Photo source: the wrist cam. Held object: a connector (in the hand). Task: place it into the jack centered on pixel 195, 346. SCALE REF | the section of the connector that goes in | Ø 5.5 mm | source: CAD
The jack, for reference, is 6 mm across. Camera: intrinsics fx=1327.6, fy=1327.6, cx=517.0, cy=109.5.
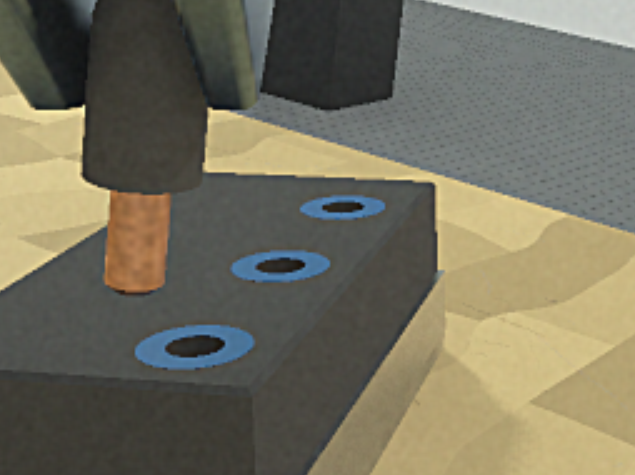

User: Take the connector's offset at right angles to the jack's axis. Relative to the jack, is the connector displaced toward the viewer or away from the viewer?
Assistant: Toward the viewer
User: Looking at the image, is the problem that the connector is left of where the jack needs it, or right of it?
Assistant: It's left of it.
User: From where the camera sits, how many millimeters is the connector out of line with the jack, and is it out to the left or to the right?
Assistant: 5.5 mm, to the left
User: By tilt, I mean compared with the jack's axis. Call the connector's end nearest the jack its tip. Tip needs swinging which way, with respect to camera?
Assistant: Toward the camera.
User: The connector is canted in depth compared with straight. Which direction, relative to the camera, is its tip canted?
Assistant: Away from the camera
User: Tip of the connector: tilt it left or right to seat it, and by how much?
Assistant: Right by 7°
